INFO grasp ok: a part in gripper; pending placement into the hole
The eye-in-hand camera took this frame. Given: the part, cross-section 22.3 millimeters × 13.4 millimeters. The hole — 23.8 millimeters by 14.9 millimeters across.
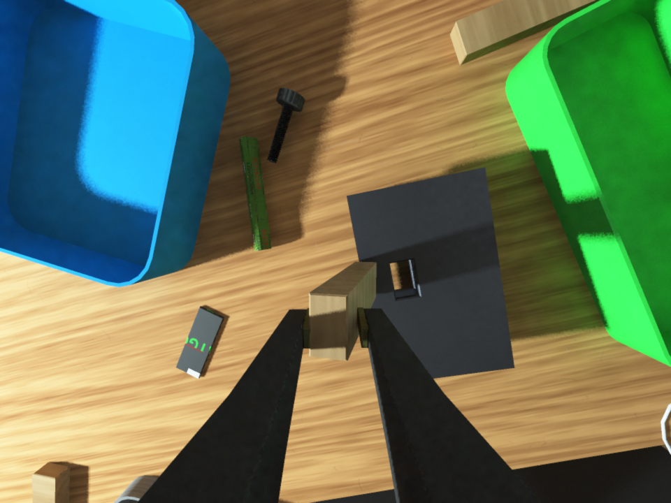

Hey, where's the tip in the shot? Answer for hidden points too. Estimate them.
(365, 279)

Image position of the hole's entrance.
(404, 279)

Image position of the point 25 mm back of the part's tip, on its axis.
(359, 286)

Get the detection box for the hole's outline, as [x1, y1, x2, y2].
[389, 259, 419, 299]

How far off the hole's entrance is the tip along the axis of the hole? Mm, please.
Unclear from nearly end-on: probably 0 to 6 mm. A side view would settle it.

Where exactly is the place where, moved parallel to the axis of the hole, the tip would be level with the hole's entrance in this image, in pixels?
(365, 278)

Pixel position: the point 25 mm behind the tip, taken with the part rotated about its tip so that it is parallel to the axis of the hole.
(366, 288)

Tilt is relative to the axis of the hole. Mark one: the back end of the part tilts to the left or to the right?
left

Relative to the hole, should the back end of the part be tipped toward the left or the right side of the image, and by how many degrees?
Toward the right side, 8.1 degrees

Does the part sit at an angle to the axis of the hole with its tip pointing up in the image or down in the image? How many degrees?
1.5° down

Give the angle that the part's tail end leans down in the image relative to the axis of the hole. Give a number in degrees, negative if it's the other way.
-1.5

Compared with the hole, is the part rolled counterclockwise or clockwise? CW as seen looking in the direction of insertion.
clockwise
